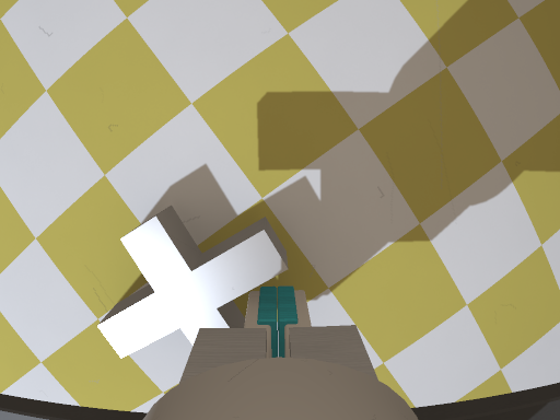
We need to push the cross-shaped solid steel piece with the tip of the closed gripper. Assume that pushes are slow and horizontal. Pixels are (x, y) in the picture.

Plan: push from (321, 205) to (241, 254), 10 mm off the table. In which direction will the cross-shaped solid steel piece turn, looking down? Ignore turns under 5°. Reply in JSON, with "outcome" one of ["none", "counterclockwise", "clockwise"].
{"outcome": "none"}
